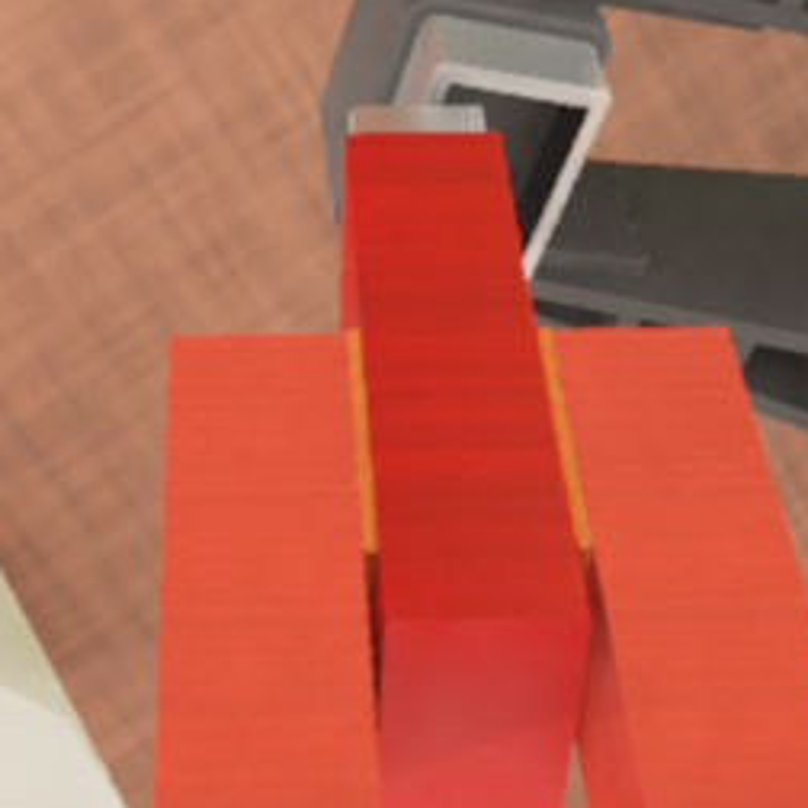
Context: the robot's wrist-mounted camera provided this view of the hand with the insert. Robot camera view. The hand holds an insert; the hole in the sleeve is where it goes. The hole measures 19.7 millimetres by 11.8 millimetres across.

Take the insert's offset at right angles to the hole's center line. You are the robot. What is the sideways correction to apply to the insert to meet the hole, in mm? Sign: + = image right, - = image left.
+6 mm

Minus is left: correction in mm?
6 mm

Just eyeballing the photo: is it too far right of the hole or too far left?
It's too far left.

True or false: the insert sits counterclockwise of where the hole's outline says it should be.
True.

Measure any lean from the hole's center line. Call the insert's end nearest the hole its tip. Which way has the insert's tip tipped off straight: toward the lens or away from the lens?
Away from the lens, by 3°.

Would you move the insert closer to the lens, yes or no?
No

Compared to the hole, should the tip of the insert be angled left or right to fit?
Left.

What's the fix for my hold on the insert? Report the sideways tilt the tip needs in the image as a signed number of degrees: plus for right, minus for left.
-2°
